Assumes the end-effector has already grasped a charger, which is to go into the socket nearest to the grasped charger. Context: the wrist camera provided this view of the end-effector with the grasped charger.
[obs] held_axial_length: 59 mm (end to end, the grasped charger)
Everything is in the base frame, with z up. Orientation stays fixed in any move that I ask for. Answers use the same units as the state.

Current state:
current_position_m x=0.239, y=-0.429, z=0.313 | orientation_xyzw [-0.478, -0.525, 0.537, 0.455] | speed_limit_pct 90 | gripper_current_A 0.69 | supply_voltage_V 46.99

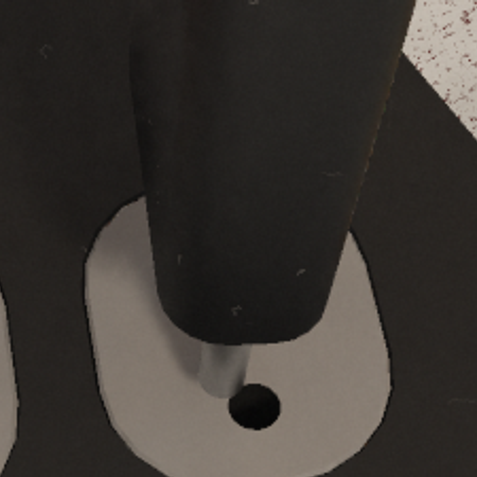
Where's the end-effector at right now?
x=0.239, y=-0.429, z=0.313
